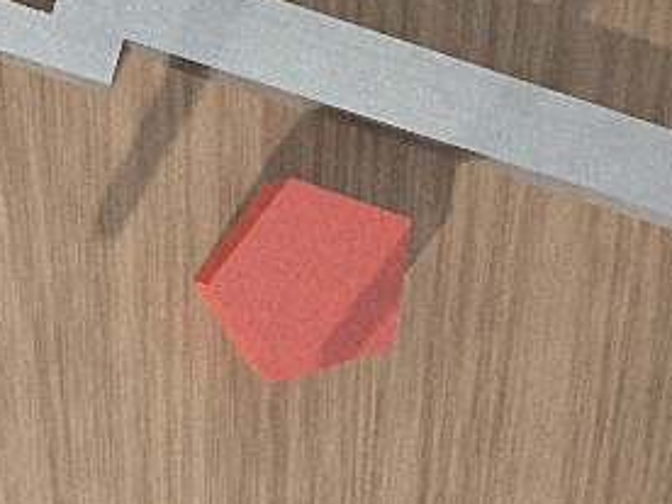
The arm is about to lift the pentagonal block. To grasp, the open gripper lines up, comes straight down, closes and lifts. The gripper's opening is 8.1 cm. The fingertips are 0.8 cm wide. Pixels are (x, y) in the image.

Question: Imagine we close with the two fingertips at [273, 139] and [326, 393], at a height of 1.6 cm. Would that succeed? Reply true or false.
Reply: true
